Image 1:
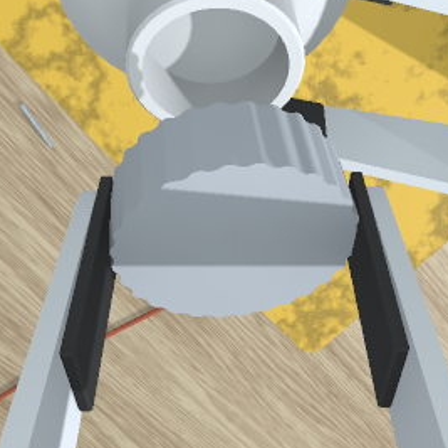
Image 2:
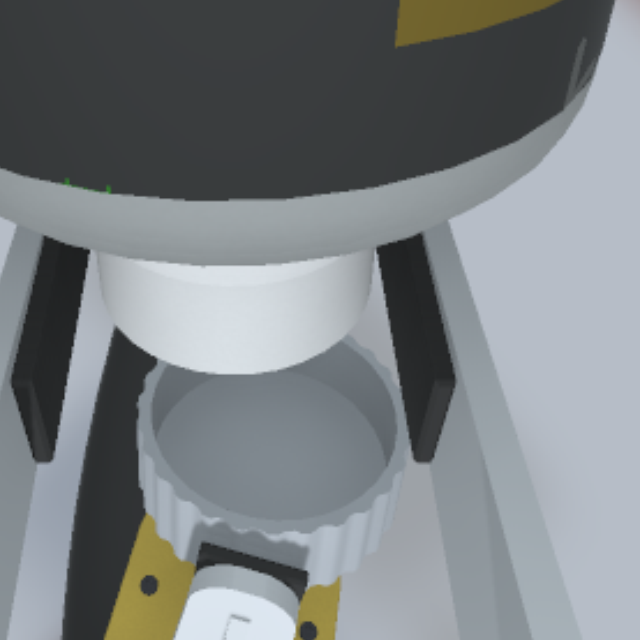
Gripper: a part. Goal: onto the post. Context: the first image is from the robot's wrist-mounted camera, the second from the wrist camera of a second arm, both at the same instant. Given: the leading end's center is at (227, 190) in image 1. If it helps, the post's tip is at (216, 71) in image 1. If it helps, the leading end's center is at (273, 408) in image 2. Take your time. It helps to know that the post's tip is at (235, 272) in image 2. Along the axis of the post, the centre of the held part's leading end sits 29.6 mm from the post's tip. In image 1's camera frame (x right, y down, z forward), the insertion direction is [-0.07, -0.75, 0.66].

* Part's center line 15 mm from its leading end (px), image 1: (236, 250)
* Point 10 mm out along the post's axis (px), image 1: (218, 101)
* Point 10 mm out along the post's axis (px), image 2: (236, 318)
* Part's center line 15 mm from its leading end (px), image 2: (268, 465)
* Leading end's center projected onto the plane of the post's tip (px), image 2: (276, 279)
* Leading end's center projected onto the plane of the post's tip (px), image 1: (218, 93)
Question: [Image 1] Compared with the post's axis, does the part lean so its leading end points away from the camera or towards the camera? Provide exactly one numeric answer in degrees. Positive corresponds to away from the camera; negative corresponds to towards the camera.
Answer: 2
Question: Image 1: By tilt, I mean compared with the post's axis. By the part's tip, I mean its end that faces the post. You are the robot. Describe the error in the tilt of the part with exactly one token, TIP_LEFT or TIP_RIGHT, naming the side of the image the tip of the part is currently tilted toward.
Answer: TIP_LEFT
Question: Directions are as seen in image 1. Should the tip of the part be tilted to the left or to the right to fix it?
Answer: The tip should be tilted to the right.
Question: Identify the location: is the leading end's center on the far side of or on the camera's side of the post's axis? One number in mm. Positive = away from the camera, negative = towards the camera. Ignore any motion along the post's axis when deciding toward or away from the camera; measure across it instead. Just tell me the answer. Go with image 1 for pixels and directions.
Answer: 6.4
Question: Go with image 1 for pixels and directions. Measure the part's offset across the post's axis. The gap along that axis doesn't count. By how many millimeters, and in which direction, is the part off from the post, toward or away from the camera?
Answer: 6.4 mm away from the camera
